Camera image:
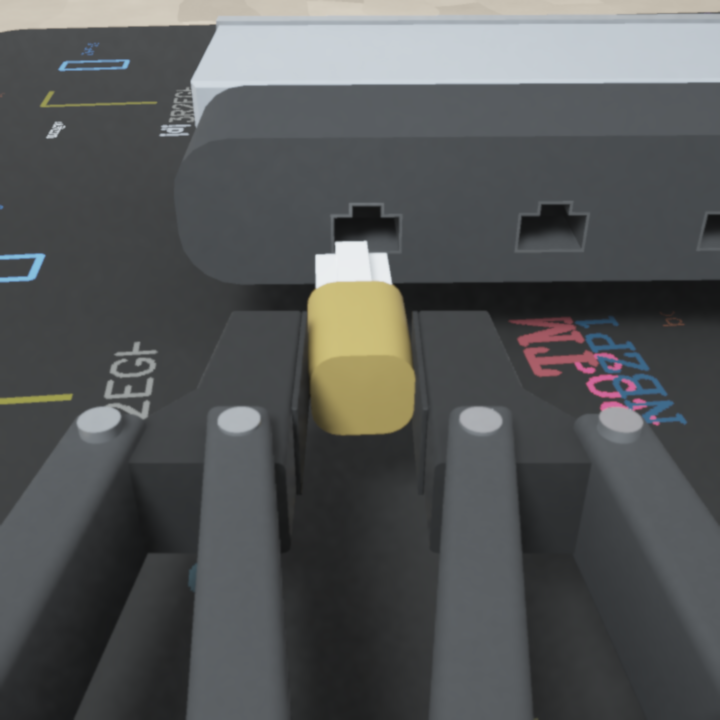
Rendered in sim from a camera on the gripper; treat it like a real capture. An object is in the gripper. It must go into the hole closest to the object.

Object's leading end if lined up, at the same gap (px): (368, 270)
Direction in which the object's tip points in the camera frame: [-0.05, -0.56, 0.83]
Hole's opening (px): (366, 234)

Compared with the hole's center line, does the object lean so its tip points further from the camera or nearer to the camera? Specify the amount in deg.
Nearer, 0.7°

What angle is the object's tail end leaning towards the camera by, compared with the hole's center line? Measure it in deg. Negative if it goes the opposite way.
-0.7

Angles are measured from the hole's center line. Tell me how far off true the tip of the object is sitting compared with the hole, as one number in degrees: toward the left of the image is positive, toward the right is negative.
1.8°

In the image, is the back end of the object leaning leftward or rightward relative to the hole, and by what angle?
Rightward, 1.8°
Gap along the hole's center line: 14 mm
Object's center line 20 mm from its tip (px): (357, 335)
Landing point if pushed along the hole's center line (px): (350, 235)
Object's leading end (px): (351, 271)
